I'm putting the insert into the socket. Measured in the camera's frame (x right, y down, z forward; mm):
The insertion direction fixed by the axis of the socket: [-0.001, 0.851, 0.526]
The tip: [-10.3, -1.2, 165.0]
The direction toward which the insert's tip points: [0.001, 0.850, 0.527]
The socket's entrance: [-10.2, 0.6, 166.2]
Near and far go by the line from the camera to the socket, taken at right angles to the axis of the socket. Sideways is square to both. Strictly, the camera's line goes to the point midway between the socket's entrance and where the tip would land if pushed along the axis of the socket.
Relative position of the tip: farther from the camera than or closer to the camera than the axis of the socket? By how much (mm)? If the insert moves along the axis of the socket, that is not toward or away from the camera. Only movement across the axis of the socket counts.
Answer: 0.0 mm
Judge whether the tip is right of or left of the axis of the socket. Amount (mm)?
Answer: 0.0 mm
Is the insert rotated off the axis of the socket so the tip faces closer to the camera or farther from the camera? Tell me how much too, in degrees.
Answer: 0.1° farther
